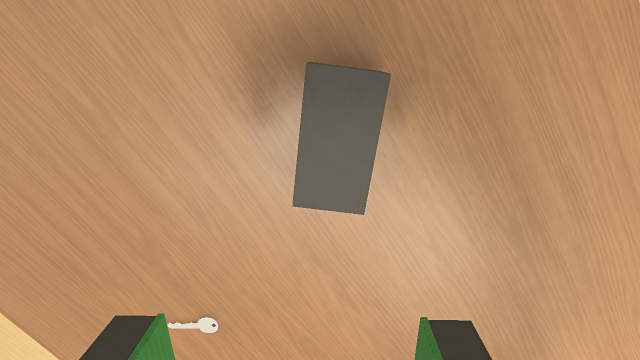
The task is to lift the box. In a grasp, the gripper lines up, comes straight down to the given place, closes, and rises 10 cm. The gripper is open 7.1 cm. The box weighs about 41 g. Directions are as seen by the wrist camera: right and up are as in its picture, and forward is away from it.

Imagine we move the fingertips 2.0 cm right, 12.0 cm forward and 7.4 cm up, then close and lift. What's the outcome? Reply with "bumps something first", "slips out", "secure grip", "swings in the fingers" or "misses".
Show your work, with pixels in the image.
Open fingertips: [284, 138] and [391, 138]
Their height above the table: 1.8 cm
Way in: clear.
The fingers overlap it by 2.0 cm from their tips.
Width at the pads: 4.9 cm
Once gripped, the pads press on it about 5° from head-on.
Weight: about 41 g
Center of mass: [336, 138], 0.0 cm horizontally from the middle of where it's gripped
The pads can hold that.
Answer: secure grip
